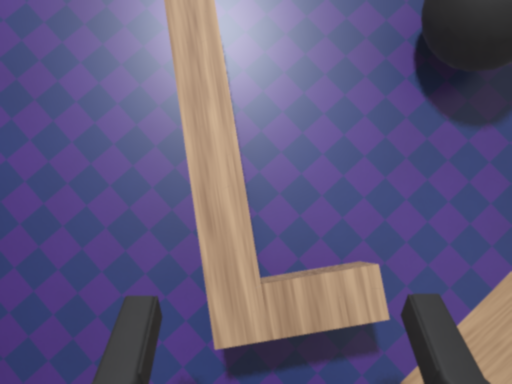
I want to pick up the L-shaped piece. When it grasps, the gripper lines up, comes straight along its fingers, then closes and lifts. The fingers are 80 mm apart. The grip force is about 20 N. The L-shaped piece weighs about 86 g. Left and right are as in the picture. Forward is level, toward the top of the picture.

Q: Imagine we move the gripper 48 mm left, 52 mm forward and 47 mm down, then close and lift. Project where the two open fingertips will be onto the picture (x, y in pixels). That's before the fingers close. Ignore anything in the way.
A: (82, 174) and (257, 174)

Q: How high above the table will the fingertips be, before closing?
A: 18 mm

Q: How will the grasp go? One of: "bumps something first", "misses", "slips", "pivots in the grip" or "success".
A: success

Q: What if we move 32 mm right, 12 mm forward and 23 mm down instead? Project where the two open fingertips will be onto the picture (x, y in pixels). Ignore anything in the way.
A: (258, 265) and (464, 264)

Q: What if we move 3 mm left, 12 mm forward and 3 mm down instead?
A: (153, 269) and (389, 267)

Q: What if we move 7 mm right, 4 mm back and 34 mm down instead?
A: (196, 304) and (391, 302)
